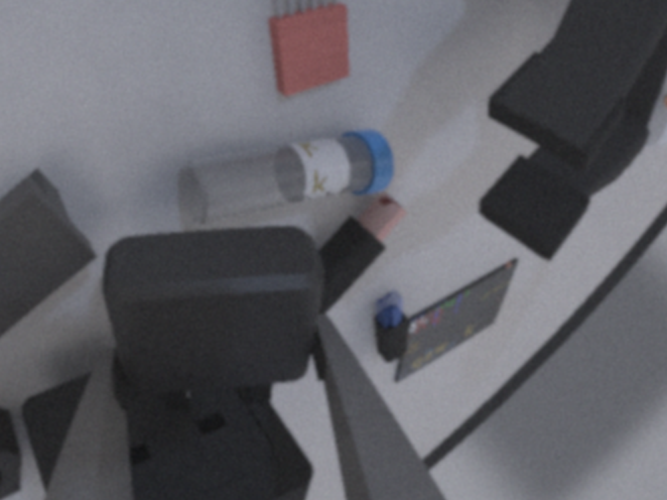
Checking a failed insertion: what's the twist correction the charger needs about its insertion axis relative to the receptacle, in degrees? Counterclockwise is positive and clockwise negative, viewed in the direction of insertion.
21°

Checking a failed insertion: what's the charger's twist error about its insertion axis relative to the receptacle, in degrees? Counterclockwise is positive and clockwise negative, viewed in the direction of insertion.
-21°

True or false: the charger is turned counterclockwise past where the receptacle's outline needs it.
False

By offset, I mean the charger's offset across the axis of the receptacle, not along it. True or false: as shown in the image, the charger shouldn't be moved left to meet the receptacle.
False

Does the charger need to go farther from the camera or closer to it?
Closer to the camera, by 8.3 mm.
